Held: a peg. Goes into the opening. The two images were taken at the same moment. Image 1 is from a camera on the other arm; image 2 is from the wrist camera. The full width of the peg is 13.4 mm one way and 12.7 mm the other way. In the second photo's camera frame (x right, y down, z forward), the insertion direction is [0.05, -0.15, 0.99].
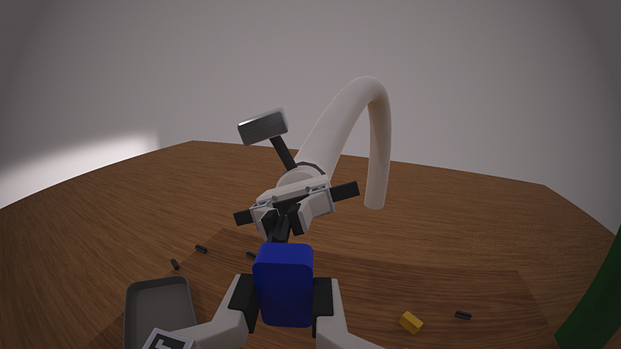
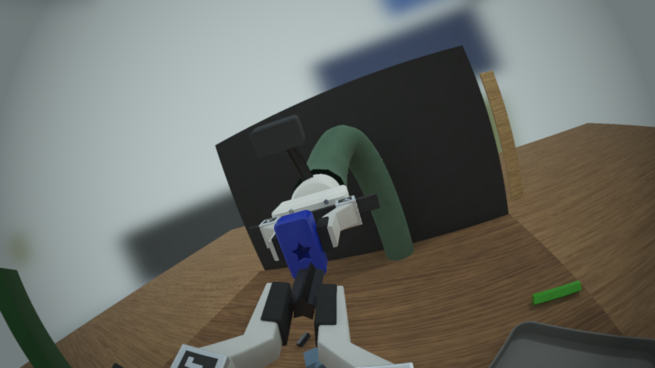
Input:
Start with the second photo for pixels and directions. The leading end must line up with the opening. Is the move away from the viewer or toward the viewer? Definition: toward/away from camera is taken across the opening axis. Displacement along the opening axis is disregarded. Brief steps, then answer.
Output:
The second photo: leading end at [311, 273], opening at [302, 252]
The first photo: leading end at [276, 244], opening at [286, 279]
Let g be the gap along the axis, d the offset away from the second photo's camera, and s the offset to the right in the second photo
s ≈ 8.5 mm
In the second photo it looks 8.8 mm out along the axis: 0.45 g + 0.89 d - 0.05 s = 8.8
In the first photo it looks 19.8 mm out along the axis: 0.69 g - 0.54 d - 0.48 s = 19.8
Solving: g = 30.6 mm, d = -5.1 mm
=> Away
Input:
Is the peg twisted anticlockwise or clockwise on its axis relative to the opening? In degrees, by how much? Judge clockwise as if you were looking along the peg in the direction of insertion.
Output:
16° clockwise
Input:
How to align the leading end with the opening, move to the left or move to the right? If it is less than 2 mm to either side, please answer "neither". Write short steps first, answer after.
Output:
Leading end at [311, 273], opening at [302, 252]
Gap along the axis ≈ 30.7 mm
Pushed straight in, it lands at [316, 249]
Its miss has a component of 13.2 px to the right
Scale that way ≈ 1.56 px/mm
Offset = 13.2 / 1.56 = 8.5 mm
=> Left
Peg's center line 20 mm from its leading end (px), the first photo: [281, 228]
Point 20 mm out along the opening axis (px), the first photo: [290, 255]
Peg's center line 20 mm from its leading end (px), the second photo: [306, 294]
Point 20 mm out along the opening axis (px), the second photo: [297, 267]
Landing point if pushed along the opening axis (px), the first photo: [267, 278]
